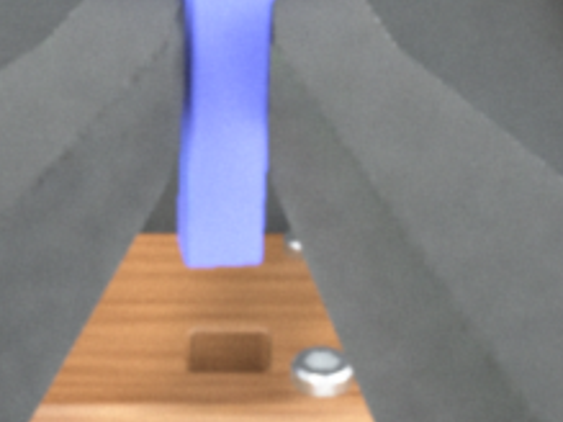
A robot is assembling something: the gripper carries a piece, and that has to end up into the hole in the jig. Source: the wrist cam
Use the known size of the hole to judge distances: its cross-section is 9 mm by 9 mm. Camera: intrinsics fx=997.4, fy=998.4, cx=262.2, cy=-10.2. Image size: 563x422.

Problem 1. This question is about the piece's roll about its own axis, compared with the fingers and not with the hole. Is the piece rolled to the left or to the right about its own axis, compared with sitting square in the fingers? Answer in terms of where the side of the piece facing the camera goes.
right
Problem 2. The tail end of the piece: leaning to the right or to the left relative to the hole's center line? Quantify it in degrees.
2.1 degrees right
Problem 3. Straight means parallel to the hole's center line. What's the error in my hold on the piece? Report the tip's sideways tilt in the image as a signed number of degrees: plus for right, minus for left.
-2.1°
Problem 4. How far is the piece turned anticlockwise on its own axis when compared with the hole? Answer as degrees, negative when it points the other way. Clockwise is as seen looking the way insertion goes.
10.8
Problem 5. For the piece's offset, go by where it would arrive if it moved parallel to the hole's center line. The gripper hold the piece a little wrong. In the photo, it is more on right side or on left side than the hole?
Left side
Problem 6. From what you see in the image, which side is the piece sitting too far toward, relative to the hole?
The left
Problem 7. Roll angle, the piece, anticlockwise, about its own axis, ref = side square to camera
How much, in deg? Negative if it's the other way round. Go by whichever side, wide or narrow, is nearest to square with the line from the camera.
9.6
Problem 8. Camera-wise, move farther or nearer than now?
Farther
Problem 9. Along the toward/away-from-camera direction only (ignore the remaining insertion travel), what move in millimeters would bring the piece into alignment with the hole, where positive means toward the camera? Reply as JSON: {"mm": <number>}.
{"mm": -1.4}
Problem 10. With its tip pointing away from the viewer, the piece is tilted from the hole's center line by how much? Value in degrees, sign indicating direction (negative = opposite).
-1.4
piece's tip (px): (218,248)
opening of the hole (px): (228,348)
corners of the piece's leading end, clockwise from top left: (177,235), (248,232), (262,263), (185,267)
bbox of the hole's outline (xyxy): [185, 327, 268, 371]
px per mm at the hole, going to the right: 8.9
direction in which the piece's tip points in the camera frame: [-0.04, 0.99, 0.16]
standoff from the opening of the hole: 12.7 mm
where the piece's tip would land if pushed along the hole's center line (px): (218,355)
